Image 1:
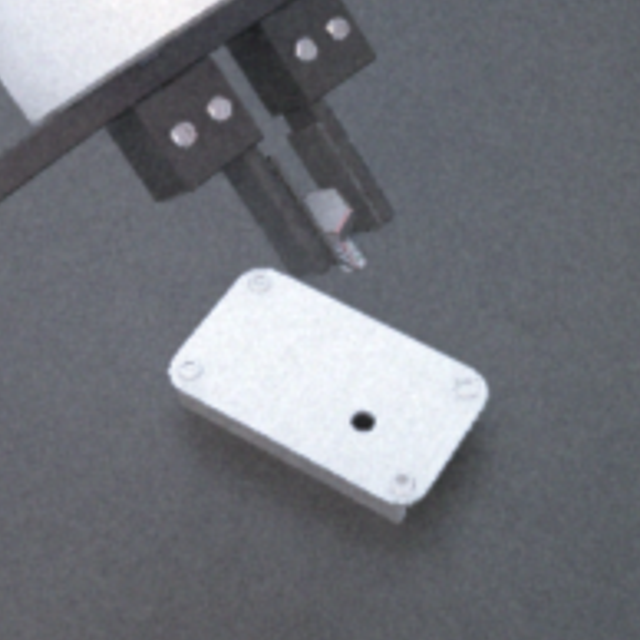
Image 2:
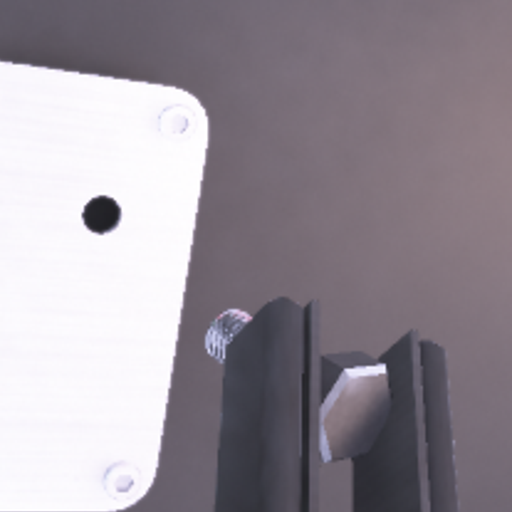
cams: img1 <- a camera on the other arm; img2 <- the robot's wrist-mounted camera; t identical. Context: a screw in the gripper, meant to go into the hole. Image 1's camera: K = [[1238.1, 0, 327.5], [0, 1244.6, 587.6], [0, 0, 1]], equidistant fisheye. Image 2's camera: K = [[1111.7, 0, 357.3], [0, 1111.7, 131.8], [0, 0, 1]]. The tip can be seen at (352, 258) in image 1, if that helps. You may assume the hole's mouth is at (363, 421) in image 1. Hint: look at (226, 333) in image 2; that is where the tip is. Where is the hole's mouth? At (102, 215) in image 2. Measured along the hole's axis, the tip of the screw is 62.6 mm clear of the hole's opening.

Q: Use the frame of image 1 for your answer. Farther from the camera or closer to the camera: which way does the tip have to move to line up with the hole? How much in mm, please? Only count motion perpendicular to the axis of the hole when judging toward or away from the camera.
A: Farther, 1.7 mm
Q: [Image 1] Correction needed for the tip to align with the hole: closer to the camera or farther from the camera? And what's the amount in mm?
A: Farther, 1.7 mm
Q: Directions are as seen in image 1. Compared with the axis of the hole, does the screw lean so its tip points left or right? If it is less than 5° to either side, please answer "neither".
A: Right
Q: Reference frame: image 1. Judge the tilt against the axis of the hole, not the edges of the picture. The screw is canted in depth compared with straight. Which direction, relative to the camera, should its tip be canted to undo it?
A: Toward the camera
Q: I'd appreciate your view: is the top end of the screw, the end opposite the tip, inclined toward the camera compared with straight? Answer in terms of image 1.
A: Yes
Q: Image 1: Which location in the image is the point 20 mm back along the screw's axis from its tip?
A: (323, 214)
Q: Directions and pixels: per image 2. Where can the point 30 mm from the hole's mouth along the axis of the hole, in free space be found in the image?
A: (140, 253)
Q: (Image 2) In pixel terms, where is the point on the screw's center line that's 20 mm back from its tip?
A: (348, 409)
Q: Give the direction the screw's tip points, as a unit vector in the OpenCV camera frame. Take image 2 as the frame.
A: [-0.67, -0.23, 0.71]
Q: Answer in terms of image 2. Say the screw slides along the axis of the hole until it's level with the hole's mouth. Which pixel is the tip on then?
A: (119, 228)
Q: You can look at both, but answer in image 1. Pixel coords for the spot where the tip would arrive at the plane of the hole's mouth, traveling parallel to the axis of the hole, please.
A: (349, 427)
